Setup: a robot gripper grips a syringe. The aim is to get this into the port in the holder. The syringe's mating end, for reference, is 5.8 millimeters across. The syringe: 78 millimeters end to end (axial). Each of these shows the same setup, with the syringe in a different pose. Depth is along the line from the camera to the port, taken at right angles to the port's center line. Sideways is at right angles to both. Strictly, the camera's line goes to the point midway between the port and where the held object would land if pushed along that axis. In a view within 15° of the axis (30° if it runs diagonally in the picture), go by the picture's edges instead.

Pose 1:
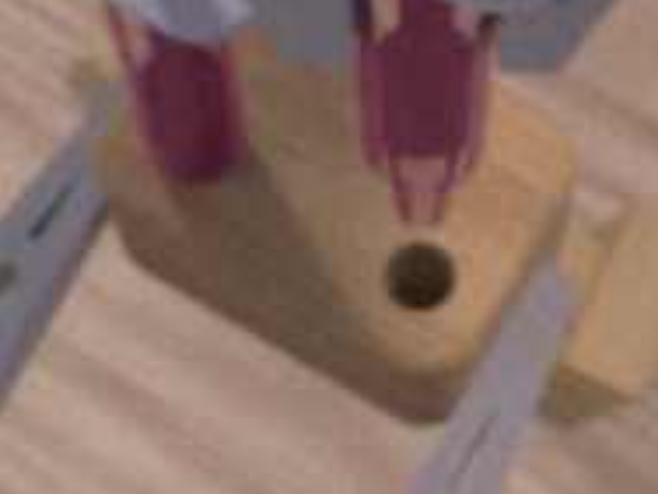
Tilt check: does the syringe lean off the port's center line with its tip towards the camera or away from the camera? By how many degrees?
0°
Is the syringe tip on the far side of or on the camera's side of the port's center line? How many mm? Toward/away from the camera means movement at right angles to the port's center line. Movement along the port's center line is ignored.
0.0 mm
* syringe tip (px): [421, 204]
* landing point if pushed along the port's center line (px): [420, 276]

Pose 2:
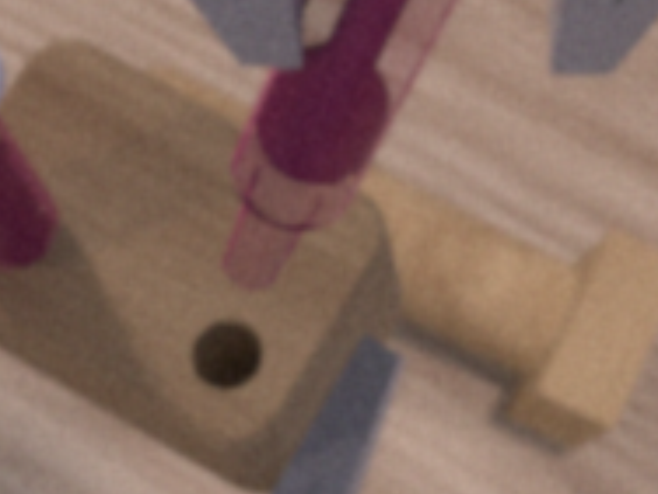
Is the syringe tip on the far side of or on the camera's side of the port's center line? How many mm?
camera's side, 2.6 mm
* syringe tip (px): [249, 266]
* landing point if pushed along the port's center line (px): [288, 354]

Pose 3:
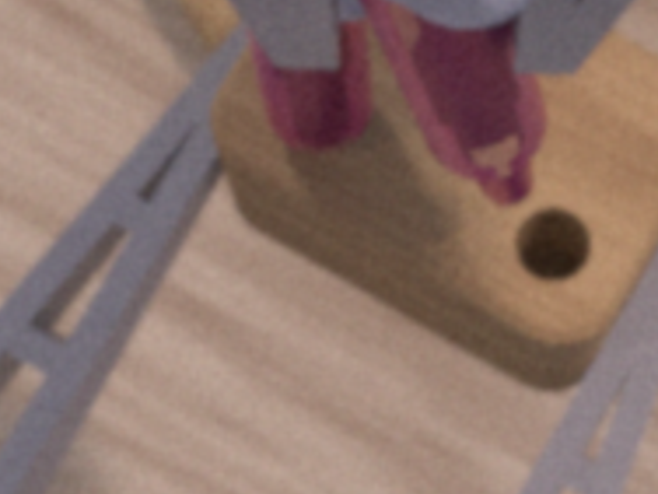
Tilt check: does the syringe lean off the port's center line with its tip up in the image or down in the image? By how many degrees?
0°
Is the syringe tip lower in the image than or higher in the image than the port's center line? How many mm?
higher, 2.6 mm
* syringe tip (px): [507, 180]
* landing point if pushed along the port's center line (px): [503, 216]

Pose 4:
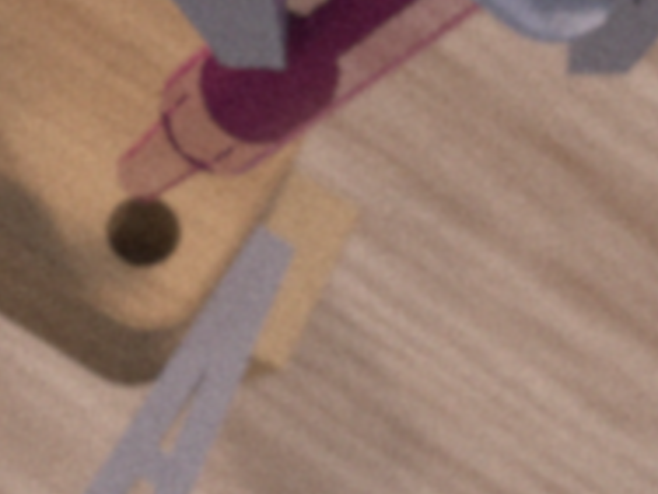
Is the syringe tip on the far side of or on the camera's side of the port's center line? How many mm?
camera's side, 0.9 mm
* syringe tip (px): [142, 173]
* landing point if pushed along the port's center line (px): [126, 236]

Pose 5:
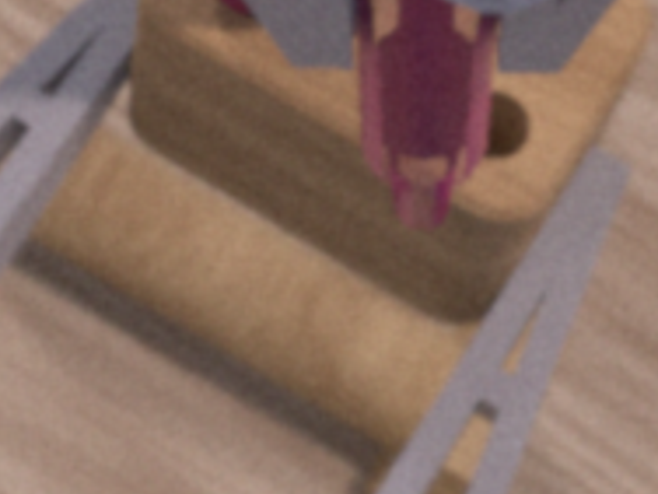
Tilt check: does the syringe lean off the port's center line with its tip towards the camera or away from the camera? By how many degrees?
away, 10°
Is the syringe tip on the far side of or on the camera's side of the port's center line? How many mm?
camera's side, 10.4 mm
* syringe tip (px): [421, 204]
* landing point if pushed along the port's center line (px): [419, 210]

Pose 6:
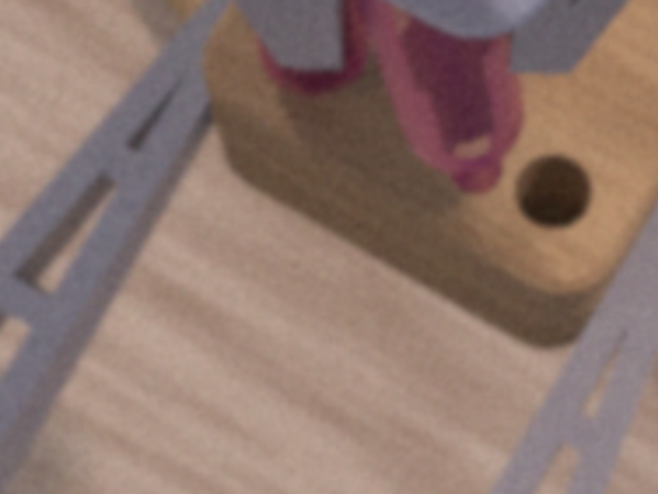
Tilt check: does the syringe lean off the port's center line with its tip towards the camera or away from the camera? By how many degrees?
away, 3°
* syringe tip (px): [476, 168]
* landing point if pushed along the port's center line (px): [474, 187]

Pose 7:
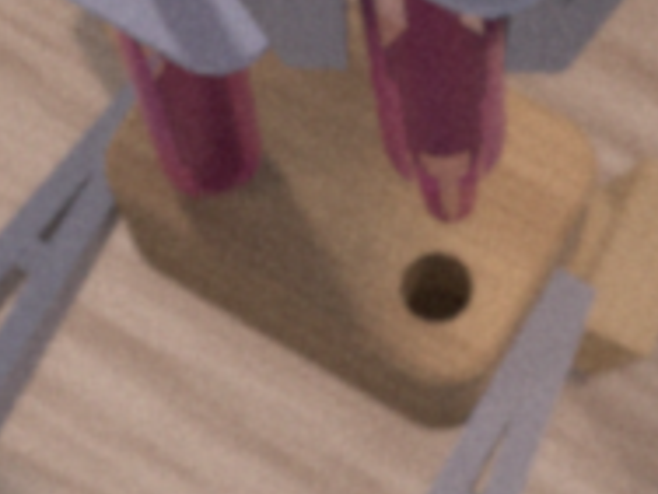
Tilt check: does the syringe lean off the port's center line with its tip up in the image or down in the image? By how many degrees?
down, 1°
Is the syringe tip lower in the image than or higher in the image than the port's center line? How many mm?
higher, 3.2 mm
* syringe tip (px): [450, 197]
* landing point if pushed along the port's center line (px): [446, 254]

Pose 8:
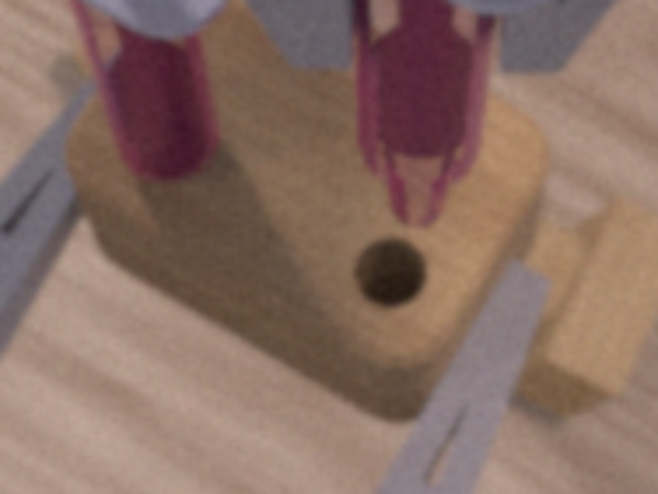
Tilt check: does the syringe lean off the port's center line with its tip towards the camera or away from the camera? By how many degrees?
0°
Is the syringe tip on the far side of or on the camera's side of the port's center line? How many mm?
camera's side, 0.2 mm
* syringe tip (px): [417, 202]
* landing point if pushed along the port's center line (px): [414, 275]
